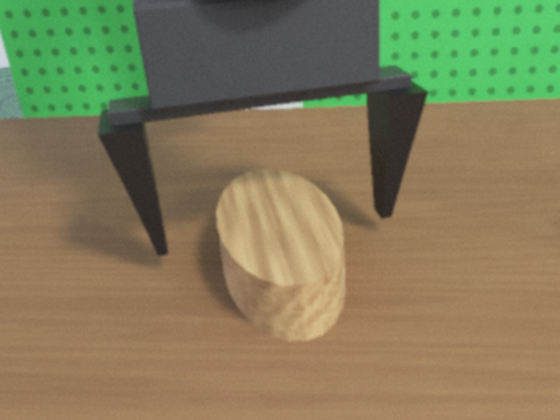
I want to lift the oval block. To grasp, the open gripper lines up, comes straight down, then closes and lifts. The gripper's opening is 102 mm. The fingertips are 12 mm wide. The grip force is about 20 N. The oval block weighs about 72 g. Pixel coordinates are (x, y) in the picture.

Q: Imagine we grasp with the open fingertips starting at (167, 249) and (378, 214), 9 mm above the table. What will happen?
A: It's held firmly, and lifts cleanly.
